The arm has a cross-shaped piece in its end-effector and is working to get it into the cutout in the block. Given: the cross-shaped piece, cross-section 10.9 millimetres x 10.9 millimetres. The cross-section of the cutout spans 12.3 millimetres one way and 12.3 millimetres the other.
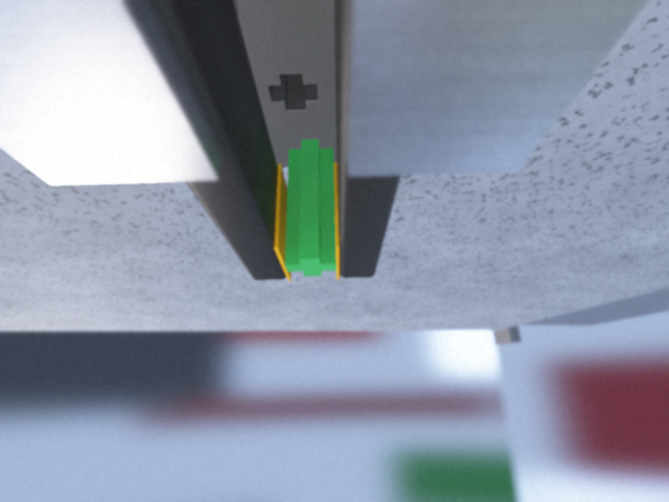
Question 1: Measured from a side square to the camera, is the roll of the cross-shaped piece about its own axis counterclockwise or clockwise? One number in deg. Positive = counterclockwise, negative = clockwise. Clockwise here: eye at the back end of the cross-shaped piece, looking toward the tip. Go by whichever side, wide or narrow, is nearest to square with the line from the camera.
4
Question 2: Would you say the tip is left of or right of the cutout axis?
right
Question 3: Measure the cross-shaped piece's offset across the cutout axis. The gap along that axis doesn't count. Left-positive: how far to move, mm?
4.6 mm
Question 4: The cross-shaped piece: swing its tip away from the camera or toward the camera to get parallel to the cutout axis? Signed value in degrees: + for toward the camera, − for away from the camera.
2
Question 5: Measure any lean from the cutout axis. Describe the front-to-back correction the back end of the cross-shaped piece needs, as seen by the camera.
Leaning away from the camera
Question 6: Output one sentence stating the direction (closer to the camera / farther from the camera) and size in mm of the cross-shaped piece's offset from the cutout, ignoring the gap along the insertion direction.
The cross-shaped piece is 2.0 mm farther from the camera.
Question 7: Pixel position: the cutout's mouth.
(294, 93)
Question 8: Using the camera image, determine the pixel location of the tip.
(311, 154)
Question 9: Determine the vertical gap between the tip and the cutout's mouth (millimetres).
16.8
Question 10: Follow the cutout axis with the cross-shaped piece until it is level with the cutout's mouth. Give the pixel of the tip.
(311, 100)
